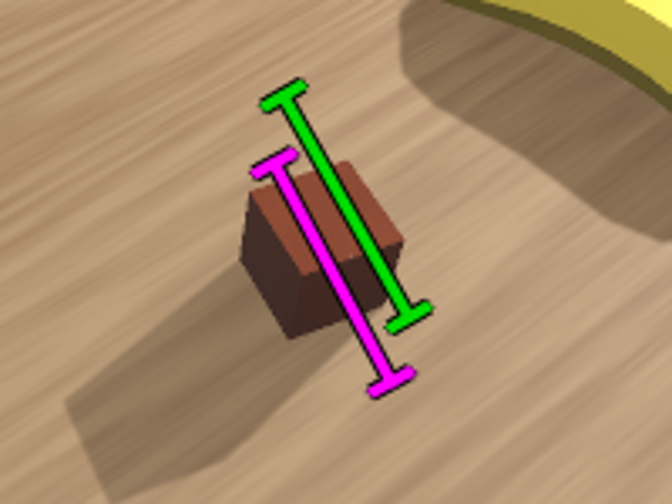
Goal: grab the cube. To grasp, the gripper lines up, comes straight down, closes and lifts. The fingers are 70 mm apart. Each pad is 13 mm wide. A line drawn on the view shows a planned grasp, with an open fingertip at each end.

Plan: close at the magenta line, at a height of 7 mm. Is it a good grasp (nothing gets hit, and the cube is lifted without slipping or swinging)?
Yes
